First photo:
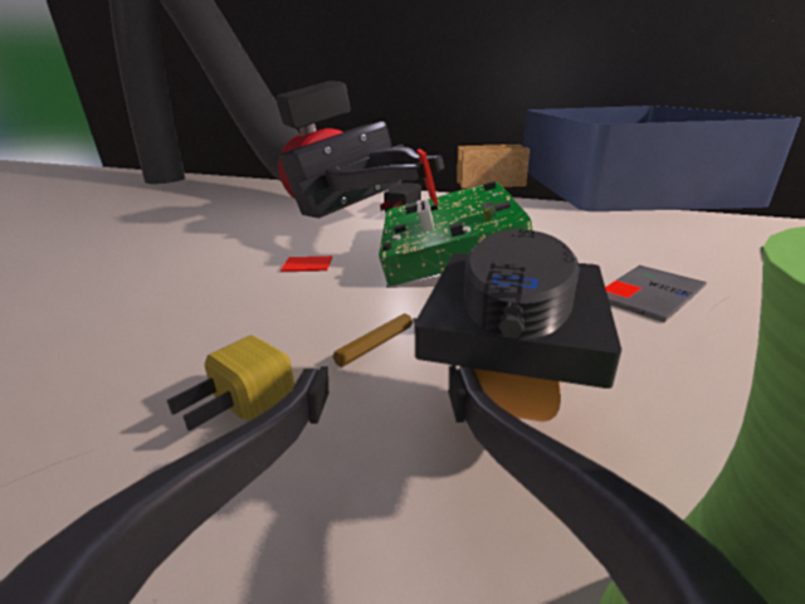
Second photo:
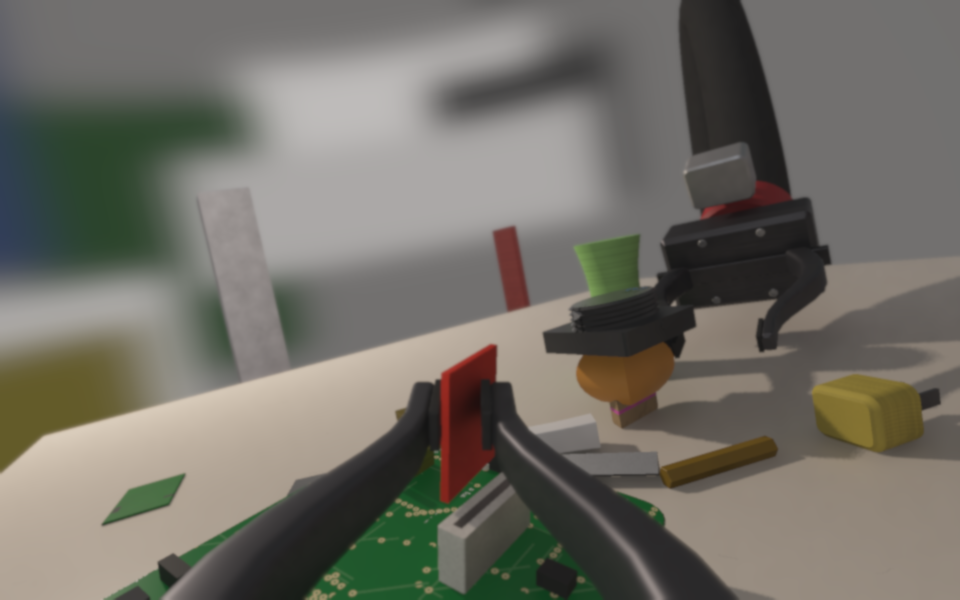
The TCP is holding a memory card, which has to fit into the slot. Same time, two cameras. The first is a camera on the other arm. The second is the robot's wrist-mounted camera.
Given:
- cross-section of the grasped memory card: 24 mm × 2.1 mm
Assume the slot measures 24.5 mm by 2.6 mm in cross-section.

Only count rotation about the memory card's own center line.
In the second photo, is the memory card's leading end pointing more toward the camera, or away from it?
Away
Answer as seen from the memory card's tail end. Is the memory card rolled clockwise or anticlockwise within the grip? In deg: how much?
28° clockwise
